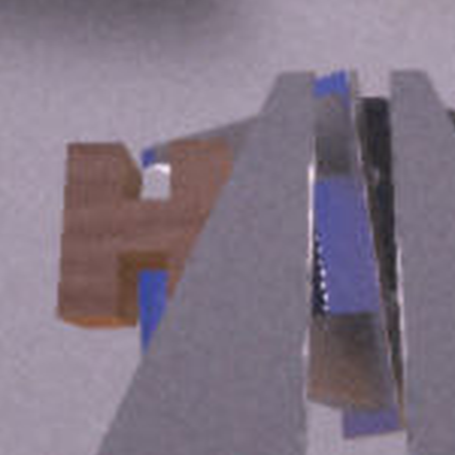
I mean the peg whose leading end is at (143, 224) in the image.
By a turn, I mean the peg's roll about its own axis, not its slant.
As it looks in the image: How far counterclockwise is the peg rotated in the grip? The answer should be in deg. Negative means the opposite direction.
-6

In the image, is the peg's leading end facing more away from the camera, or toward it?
toward

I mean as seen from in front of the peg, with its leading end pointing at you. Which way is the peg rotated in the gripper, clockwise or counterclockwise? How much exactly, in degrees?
clockwise, 6 degrees

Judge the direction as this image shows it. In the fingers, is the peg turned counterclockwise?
no

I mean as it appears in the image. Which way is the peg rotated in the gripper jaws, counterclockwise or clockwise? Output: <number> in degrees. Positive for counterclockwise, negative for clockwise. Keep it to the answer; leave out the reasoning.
-6
